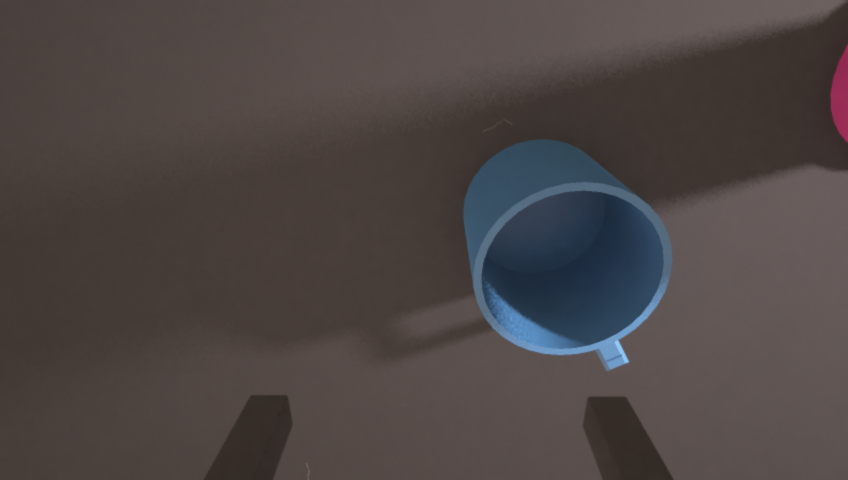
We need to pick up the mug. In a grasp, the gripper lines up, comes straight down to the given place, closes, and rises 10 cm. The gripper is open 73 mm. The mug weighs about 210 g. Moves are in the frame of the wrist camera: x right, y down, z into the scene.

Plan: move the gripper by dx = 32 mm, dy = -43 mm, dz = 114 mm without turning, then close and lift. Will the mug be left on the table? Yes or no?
No
